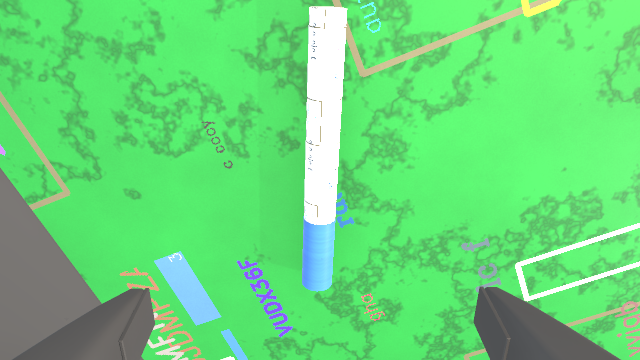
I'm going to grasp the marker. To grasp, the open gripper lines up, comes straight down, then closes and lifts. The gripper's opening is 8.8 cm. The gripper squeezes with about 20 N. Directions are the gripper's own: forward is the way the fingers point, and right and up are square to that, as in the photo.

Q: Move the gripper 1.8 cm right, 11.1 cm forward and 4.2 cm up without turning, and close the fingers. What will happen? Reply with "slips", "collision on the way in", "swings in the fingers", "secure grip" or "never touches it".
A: secure grip

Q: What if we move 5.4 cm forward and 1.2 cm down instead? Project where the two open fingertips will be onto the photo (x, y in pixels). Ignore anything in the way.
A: [199, 238] and [428, 237]

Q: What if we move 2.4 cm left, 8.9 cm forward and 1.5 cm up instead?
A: [153, 141] and [359, 142]
